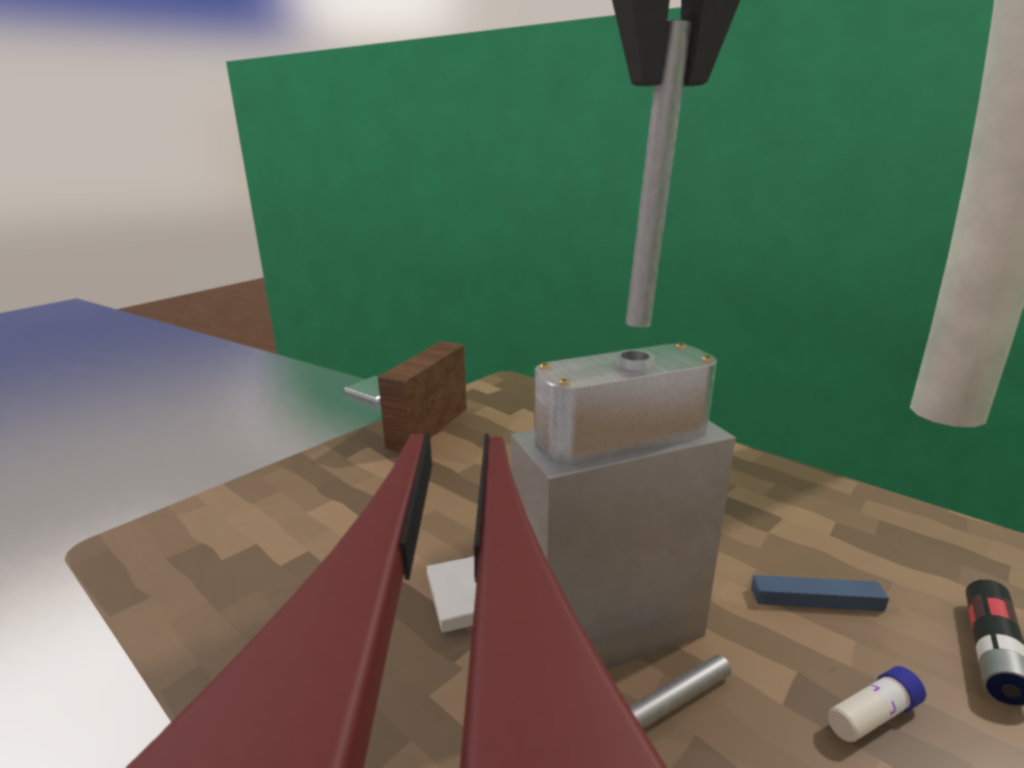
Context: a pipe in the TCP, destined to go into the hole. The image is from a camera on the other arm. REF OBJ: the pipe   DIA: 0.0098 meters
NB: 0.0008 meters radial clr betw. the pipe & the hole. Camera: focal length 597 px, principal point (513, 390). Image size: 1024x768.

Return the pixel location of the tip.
(638, 324)
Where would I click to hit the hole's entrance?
(635, 355)
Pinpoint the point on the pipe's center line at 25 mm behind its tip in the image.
(646, 260)
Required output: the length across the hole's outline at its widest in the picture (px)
29
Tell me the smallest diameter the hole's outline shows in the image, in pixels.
10
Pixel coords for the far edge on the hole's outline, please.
(635, 351)
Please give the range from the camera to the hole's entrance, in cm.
24.3 cm
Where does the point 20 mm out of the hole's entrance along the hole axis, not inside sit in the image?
(638, 306)
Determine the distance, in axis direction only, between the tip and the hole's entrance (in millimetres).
12.4
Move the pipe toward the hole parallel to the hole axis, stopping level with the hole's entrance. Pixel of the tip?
(635, 353)
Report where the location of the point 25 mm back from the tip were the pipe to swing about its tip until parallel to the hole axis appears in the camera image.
(642, 260)
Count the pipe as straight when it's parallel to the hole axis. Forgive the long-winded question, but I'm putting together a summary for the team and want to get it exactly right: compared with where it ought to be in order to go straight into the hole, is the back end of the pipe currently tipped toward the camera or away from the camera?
Away
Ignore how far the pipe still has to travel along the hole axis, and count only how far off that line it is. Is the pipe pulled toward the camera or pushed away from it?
pushed
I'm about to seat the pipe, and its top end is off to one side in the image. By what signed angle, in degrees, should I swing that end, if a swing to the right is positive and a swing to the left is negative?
-3°
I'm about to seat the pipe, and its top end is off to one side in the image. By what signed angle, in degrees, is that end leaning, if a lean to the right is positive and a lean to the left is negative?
3°
